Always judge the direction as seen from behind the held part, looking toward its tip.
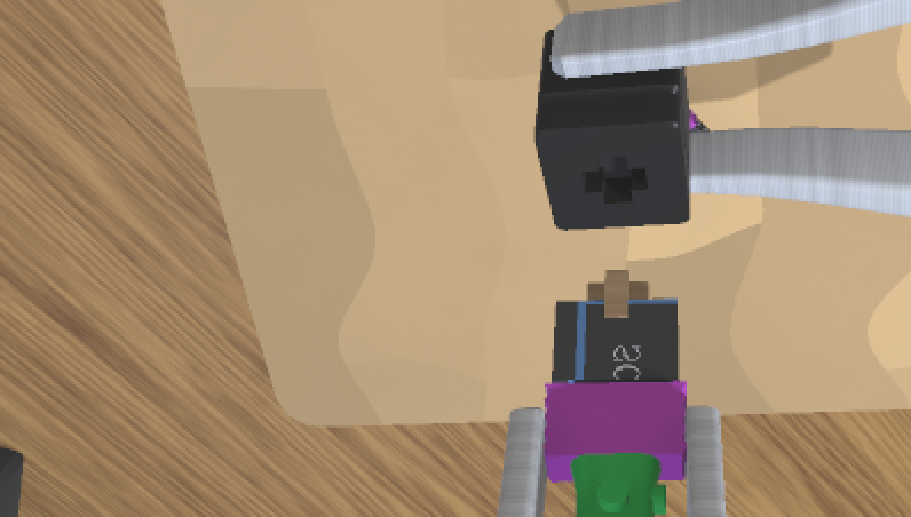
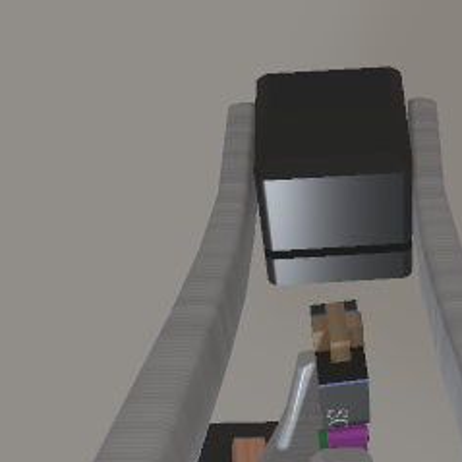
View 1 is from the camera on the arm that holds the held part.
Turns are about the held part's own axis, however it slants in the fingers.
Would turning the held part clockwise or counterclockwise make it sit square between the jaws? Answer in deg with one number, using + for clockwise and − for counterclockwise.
1
